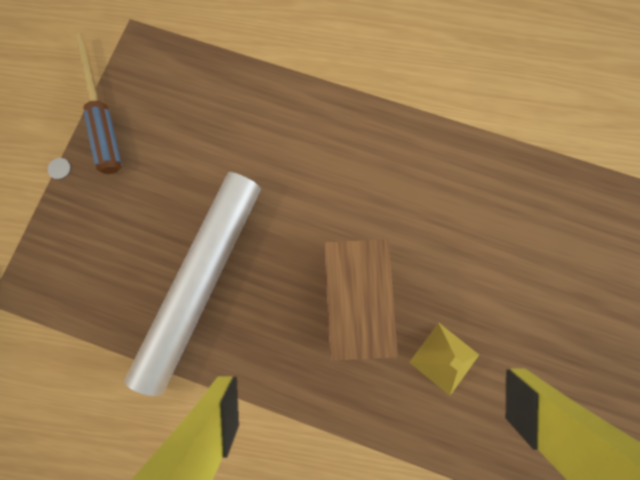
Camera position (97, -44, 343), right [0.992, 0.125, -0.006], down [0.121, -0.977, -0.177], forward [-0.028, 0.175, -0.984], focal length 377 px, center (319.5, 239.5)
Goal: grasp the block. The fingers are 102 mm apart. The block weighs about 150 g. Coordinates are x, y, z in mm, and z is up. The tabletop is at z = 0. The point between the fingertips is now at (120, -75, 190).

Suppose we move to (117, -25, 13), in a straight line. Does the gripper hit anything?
No

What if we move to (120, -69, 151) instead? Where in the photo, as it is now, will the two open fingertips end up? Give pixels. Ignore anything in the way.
(257, 368) and (467, 363)

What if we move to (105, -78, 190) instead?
(196, 404) and (463, 397)
